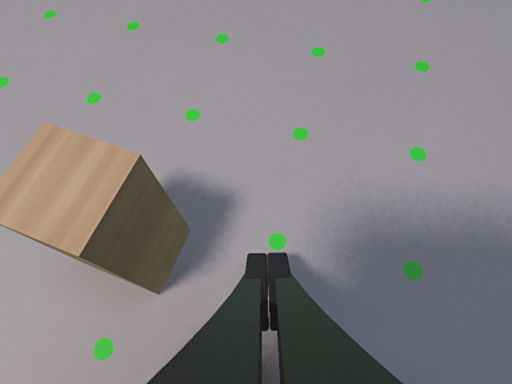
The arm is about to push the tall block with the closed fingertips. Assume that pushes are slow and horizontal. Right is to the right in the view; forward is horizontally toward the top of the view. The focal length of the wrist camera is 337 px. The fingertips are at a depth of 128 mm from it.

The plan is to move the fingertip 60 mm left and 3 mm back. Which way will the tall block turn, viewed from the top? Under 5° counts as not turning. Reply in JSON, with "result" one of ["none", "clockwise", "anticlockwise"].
{"result": "clockwise"}

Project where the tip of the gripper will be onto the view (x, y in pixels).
(109, 273)
